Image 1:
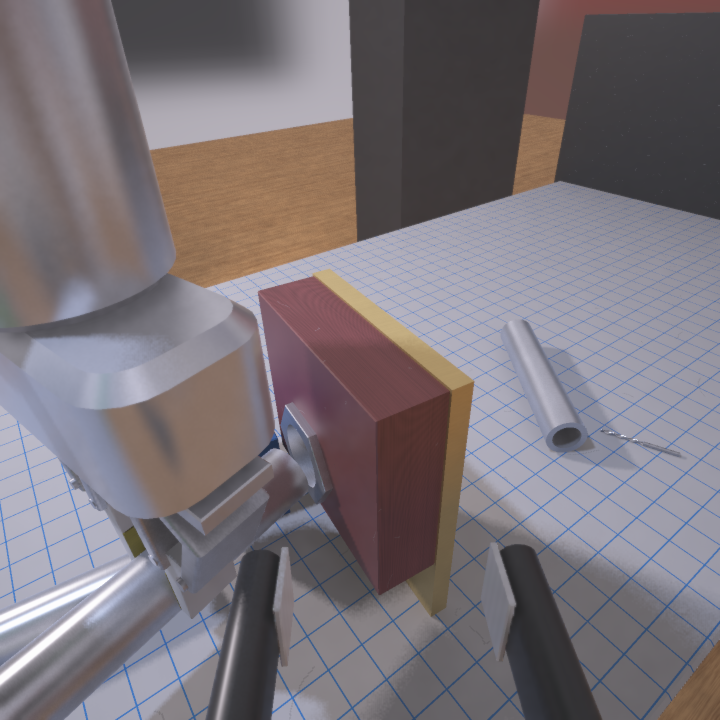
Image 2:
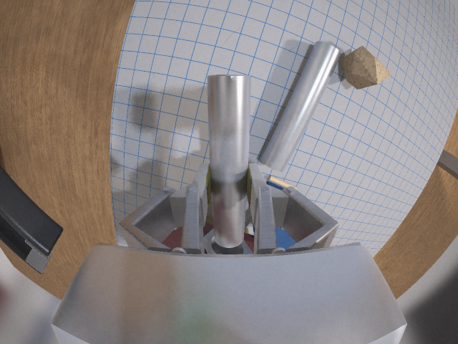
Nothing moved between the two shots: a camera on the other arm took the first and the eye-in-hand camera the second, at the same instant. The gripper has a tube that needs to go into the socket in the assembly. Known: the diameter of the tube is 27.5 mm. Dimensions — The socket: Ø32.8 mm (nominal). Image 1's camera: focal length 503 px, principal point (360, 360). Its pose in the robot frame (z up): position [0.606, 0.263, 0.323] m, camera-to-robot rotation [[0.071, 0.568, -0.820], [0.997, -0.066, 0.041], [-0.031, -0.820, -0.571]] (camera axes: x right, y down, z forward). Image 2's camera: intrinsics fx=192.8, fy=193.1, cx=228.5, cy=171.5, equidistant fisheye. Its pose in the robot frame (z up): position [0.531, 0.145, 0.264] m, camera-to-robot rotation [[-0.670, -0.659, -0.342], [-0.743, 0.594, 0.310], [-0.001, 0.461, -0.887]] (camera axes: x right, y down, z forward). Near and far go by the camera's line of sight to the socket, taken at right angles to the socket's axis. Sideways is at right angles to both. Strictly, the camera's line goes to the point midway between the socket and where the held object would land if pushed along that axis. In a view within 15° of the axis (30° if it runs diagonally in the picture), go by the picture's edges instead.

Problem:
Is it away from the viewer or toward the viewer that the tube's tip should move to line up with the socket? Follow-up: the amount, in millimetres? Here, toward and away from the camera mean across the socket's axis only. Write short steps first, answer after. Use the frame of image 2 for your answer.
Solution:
Image 2: tip at (228, 236), socket at (227, 246)
Image 1: tip at (287, 471), socket at (300, 455)
Let g be the gap along the axis, d the offset away from image 2's camera, and s the offset to the right in image 2
s ≈ -3.8 mm
In image 2 it looks 8.4 mm out along the axis: 0.71 g + 0.71 d + 0.01 s = 8.4
In image 1 it looks 8.6 mm out along the axis: 0.97 g + 0.21 d + 0.08 s = 8.6
Solving: g = 8.4 mm, d = 3.5 mm
Final answer: Toward, 3.5 mm
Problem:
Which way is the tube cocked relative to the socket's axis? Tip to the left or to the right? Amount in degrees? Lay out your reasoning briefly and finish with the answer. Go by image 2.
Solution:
Tip at (228, 236)
50 mm back along its center line: (228, 191)
If it were straight, that would be at (252, 195)
The difference has a component of 22.4 px to the left
At about 1.28 px/mm, that's 22.4 / 1.28 = 17.5 mm
Its tail end leans asin(17.5 / 50) = 20° that way, so its tip points to the right
Final answer: Right, 20 degrees
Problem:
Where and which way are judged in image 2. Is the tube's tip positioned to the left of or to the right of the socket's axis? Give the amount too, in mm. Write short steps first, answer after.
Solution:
Tip at (228, 236), socket at (227, 246)
Gap along the axis ≈ 8.4 mm
Pushed straight in, it lands at (225, 242)
Its miss has a component of 4.0 px to the left
Scale that way ≈ 1.05 px/mm
Offset = 4.0 / 1.05 = 3.8 mm
Final answer: Left, 3.8 mm
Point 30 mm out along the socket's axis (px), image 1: (242, 480)
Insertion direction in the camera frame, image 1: [0.87, -0.31, 0.39]
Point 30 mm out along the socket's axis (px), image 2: (240, 225)
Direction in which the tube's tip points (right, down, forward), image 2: [0.00, 0.89, 0.46]
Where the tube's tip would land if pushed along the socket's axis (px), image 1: (303, 465)
